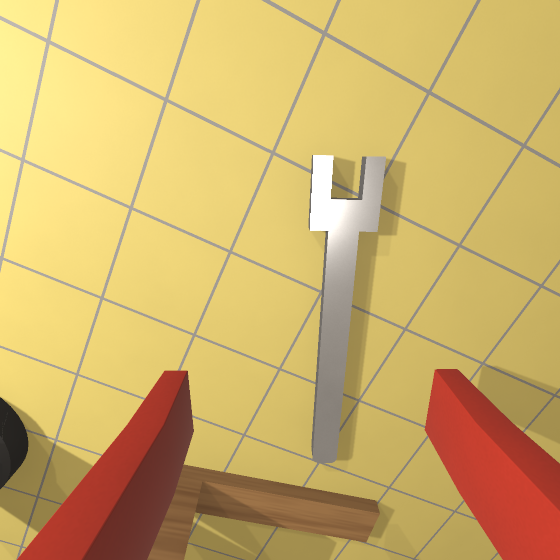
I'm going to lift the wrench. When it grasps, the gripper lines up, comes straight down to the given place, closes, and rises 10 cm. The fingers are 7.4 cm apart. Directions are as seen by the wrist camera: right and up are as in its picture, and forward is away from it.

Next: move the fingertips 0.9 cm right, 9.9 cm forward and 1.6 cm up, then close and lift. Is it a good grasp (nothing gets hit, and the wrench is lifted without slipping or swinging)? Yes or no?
Yes

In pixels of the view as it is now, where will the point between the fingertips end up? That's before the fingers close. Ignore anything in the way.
(310, 316)

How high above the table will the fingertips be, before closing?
0.5 cm

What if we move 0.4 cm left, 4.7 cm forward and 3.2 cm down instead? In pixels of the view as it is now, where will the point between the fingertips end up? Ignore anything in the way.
(291, 436)

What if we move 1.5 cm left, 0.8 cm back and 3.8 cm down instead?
(262, 543)
